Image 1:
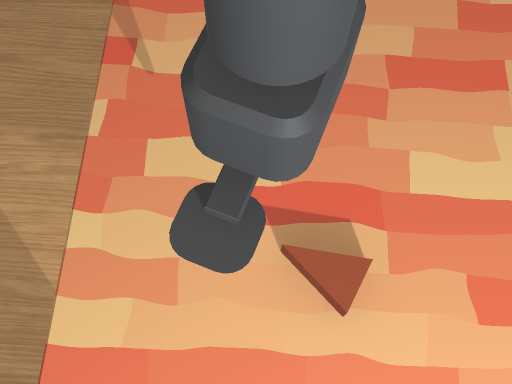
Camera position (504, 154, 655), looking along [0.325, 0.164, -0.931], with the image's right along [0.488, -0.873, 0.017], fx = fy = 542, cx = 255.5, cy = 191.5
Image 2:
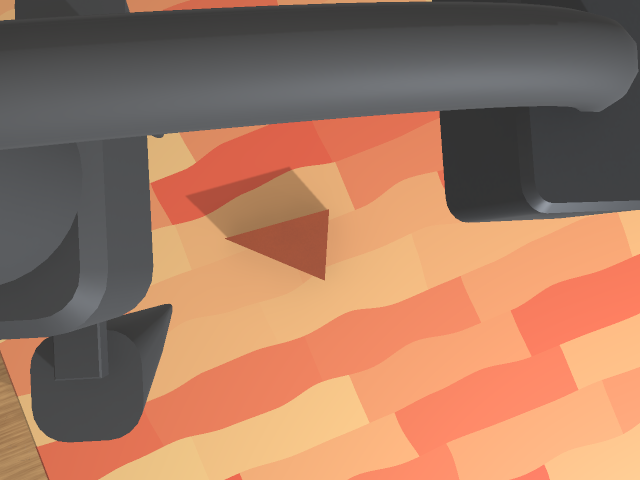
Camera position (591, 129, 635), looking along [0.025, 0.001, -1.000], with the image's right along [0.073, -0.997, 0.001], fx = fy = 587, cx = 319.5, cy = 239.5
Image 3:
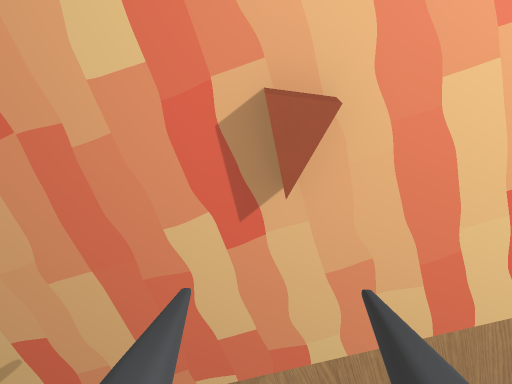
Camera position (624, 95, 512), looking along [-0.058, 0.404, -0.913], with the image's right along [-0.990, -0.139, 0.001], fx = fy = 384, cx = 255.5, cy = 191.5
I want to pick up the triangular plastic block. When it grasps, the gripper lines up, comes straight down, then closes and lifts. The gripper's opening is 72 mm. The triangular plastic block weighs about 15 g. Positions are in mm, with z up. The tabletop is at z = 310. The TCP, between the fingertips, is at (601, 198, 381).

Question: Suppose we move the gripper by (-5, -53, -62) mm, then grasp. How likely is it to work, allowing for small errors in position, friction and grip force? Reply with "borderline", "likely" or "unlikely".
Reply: likely

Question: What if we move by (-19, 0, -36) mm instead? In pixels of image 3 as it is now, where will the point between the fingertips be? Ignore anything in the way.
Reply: (309, 249)

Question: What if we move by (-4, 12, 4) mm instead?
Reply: (281, 320)
